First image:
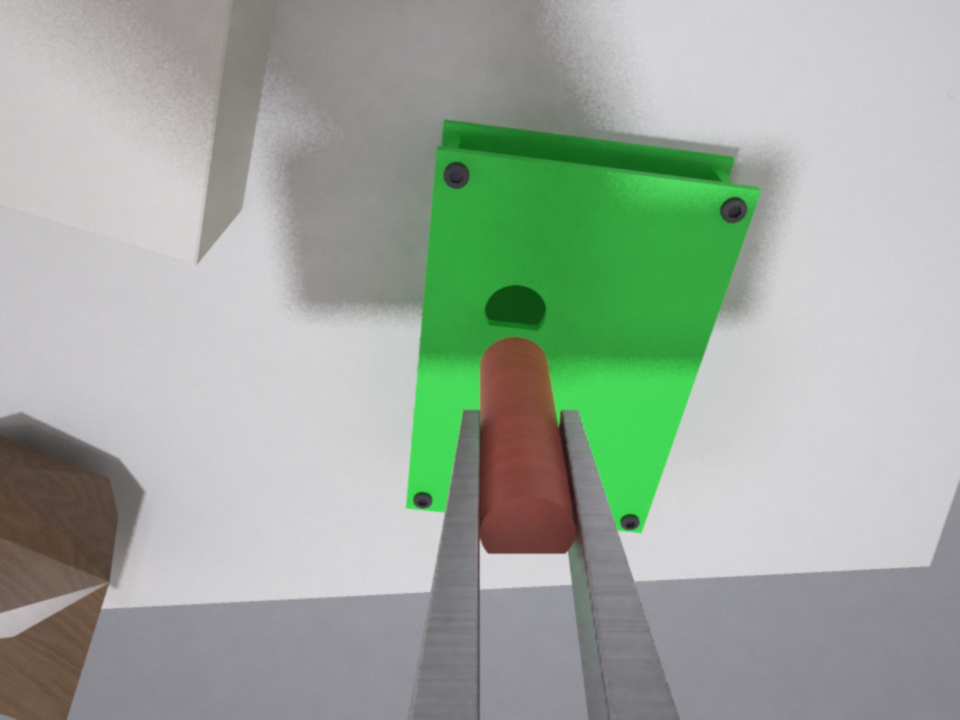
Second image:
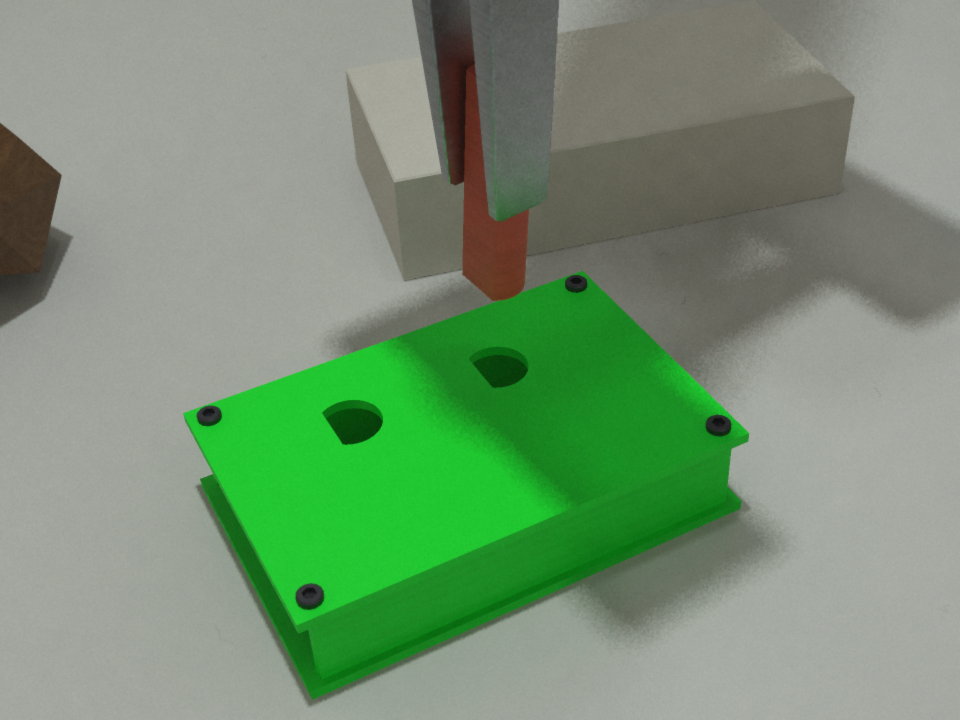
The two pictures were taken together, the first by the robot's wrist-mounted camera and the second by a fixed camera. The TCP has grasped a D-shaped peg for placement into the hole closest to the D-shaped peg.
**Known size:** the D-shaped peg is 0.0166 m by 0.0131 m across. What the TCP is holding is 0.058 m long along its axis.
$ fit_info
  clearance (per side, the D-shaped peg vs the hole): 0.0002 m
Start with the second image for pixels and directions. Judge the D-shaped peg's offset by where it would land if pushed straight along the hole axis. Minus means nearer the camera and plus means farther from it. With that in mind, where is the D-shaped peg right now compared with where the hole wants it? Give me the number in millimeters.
+0.9 mm
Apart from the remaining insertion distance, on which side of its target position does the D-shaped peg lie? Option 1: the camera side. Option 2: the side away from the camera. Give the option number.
2
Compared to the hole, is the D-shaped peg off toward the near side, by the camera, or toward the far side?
Toward the far side, 0.9 mm.
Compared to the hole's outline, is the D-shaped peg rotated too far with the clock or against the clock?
against
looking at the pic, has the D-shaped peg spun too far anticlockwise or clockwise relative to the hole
anticlockwise
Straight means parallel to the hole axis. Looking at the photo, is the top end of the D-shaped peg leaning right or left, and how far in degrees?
Right, 4.0°
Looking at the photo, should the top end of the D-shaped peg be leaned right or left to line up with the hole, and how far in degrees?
Left, 4.0°
